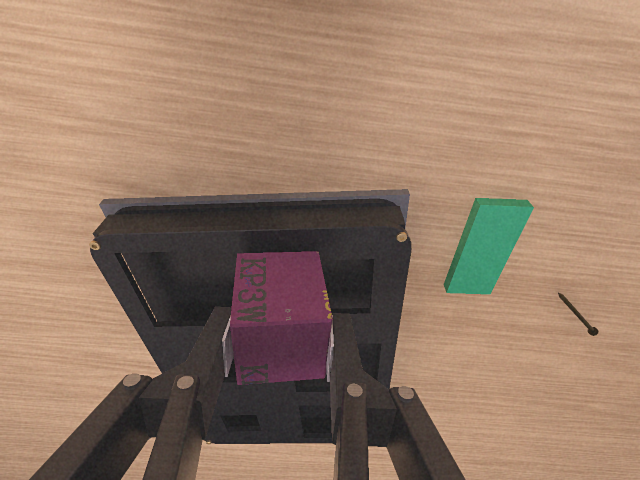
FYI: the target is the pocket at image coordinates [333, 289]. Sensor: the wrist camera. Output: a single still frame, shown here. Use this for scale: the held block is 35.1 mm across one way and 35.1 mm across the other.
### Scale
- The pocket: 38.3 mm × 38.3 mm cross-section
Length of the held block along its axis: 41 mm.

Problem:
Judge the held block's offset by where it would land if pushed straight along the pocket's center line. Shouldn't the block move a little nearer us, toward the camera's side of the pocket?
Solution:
No

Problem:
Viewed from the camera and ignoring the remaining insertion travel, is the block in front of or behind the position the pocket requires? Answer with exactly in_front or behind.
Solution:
in_front

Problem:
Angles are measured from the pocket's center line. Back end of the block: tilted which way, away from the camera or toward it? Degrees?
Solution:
Toward the camera, 4°

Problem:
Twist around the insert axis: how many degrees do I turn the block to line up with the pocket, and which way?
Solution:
6°, counterclockwise

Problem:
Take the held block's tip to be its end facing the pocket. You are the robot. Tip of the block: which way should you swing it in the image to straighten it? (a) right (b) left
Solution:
a

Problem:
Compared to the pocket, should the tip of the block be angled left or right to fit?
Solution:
Right.

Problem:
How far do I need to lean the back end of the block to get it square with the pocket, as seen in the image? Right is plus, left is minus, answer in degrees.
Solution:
-8°

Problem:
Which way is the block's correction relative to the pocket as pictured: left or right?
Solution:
Right

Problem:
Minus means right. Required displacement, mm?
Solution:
-26.4 mm
